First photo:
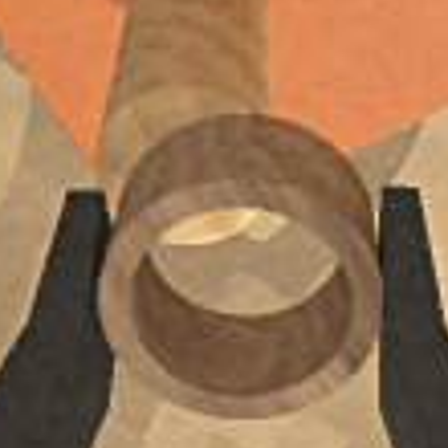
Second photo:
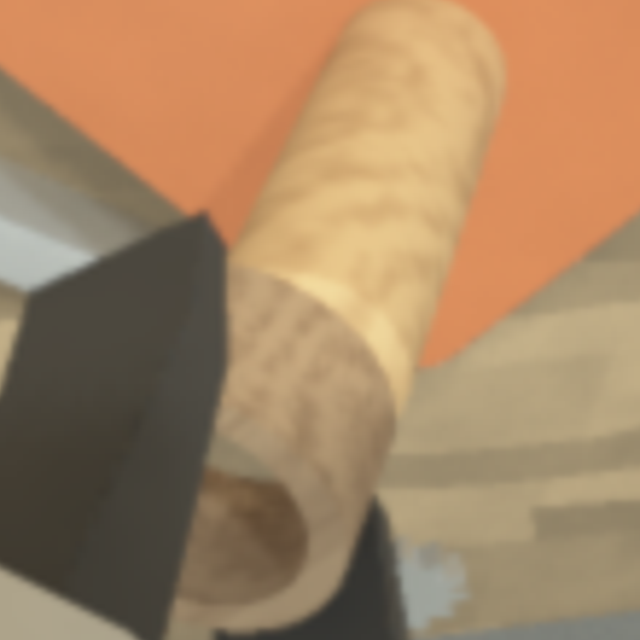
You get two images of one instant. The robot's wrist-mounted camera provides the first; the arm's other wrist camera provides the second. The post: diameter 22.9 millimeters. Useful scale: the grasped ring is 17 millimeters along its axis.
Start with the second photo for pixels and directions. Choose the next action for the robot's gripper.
Tilt the grasped ring's rear end 2.7° towards the camera, pivoting on its leading end. Move the grasped ring 4.5 mm right and 6.3 mm away from the camera. Then push it straight on.
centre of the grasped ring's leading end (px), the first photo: [245, 230]
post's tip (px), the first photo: [183, 176]
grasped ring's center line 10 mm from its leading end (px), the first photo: [242, 275]
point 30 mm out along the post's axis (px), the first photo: [170, 318]
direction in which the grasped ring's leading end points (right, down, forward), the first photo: [0.05, -0.55, 0.83]
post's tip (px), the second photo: [295, 375]
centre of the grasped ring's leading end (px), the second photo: [238, 388]
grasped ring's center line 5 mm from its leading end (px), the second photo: [221, 424]
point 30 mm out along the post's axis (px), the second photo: [205, 590]
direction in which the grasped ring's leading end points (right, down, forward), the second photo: [0.34, -0.66, 0.67]
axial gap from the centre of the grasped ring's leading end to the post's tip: 11.4 mm
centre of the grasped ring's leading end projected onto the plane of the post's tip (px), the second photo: [272, 314]
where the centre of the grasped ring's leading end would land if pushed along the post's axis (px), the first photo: [245, 181]

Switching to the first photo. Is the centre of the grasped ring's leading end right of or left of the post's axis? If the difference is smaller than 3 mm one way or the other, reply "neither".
right

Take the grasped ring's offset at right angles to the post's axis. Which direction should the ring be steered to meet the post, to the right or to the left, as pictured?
It should be steered to the left.
